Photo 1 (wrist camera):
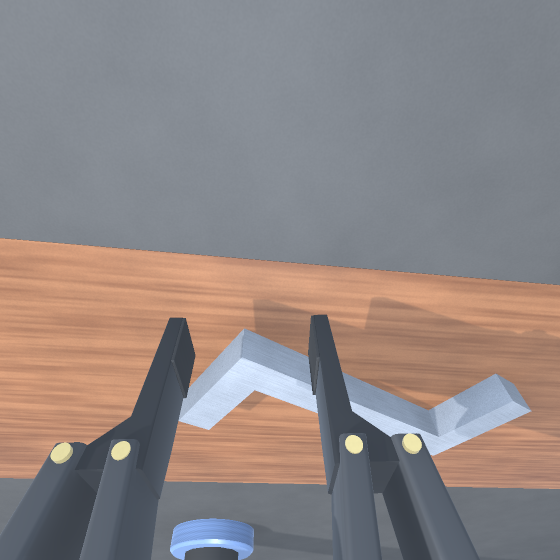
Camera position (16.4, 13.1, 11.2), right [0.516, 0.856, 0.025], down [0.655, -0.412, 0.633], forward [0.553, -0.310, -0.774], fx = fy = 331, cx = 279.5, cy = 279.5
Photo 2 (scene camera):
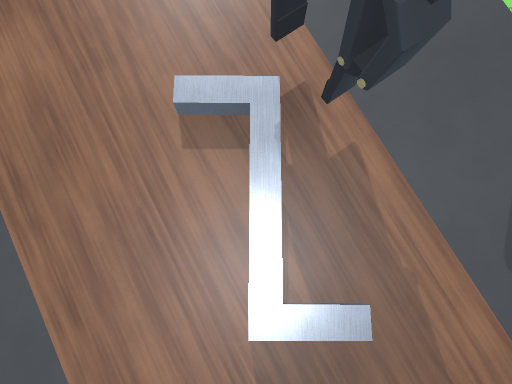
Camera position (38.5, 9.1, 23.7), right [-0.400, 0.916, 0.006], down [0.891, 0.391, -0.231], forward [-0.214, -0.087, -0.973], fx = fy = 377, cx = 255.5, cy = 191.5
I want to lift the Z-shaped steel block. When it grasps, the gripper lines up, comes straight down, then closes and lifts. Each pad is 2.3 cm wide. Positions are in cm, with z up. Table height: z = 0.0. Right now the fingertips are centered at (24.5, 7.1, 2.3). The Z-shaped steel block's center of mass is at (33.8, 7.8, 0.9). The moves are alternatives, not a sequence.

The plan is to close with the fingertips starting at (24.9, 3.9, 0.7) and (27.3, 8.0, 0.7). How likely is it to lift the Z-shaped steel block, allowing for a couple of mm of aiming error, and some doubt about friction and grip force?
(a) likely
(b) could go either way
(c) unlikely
c

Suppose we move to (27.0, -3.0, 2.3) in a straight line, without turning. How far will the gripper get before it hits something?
All the way

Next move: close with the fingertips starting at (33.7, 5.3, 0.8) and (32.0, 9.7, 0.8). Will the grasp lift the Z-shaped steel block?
Yes.
